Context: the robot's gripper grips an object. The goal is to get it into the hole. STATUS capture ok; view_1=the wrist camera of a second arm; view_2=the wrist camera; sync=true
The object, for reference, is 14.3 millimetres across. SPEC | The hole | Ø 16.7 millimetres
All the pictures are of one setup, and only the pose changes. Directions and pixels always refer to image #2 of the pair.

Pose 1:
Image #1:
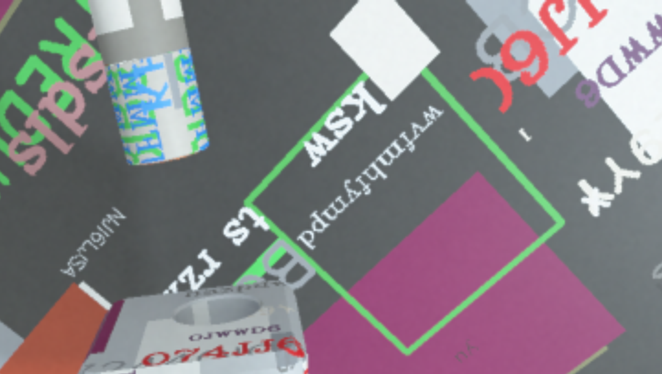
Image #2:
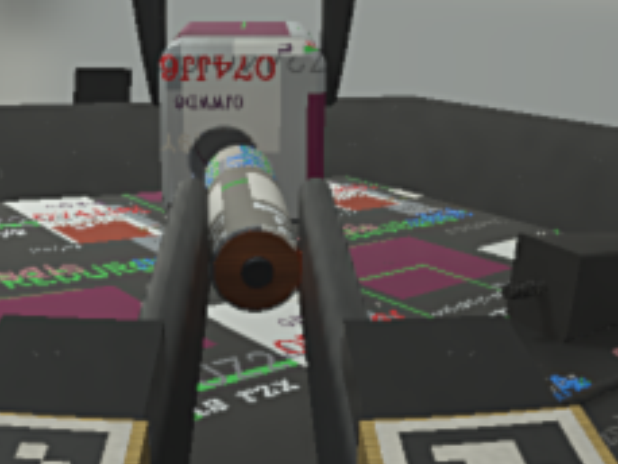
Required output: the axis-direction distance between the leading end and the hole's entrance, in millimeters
29.7 mm

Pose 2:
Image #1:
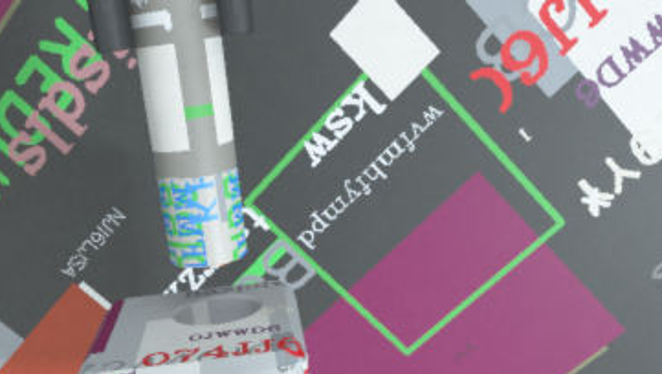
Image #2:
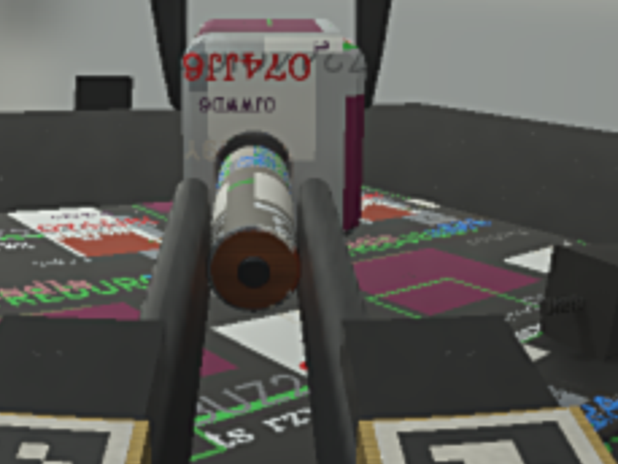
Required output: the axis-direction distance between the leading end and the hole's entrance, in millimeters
10.3 mm
